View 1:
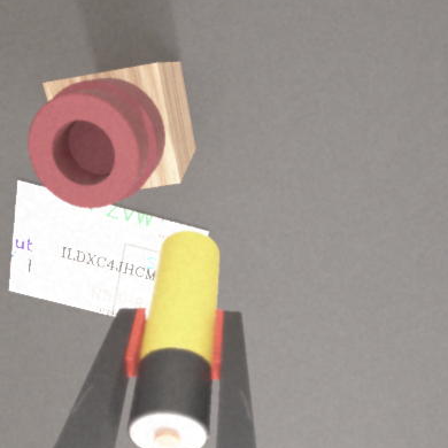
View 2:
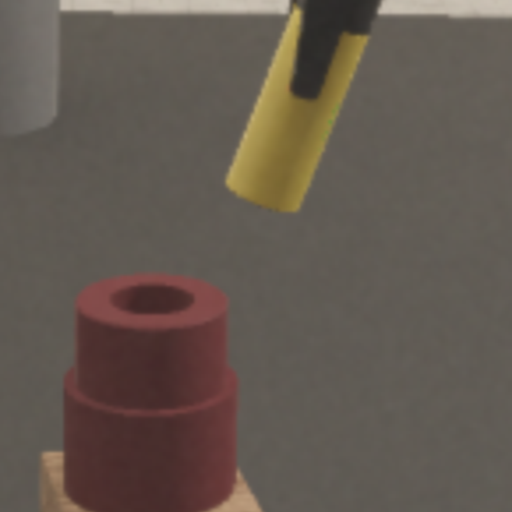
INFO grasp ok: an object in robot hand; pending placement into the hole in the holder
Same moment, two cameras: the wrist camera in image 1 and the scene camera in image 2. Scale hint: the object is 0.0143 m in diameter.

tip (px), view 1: (189, 253)
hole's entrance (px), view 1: (83, 153)
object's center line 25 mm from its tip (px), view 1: (180, 330)
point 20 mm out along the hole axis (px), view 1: (57, 169)
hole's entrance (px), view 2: (152, 299)
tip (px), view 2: (261, 196)
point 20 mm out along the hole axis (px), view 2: (153, 189)
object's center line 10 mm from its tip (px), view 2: (281, 147)
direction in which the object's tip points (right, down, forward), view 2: [-0.37, 0.91, 0.21]
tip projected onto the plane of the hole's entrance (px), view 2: (260, 248)
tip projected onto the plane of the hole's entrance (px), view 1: (192, 240)
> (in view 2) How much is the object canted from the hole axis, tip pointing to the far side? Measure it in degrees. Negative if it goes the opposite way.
-1
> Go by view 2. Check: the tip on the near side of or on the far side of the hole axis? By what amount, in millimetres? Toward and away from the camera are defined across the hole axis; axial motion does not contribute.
26.8 mm to the far side
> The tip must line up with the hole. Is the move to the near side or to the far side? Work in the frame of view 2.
near side
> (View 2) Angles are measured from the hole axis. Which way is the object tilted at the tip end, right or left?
Left
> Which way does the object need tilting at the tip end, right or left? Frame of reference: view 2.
Right
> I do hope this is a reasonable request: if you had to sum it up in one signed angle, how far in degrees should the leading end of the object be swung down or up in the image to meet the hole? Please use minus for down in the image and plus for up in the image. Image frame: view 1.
-20°
